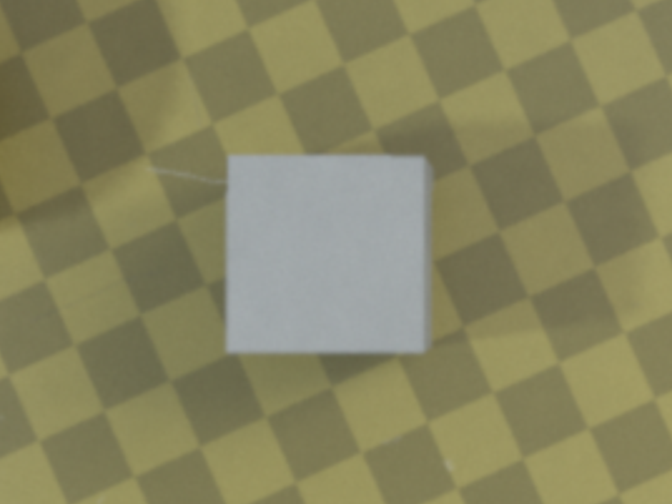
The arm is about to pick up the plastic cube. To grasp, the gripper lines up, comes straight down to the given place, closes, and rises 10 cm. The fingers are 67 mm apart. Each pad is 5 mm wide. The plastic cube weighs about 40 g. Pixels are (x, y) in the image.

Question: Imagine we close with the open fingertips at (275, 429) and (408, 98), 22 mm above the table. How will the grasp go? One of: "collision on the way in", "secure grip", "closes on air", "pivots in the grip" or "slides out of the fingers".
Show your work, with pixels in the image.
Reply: Way in: clear.
The fingers overlap it by 14 mm from their tips.
Width at the pads: 39 mm
Once gripped, the pads press on it about 20° from head-on.
Weight: about 40 g
Center of mass: (334, 255), 3 mm horizontally from the middle of where it's gripped
The pads can hold that.
Answer: secure grip
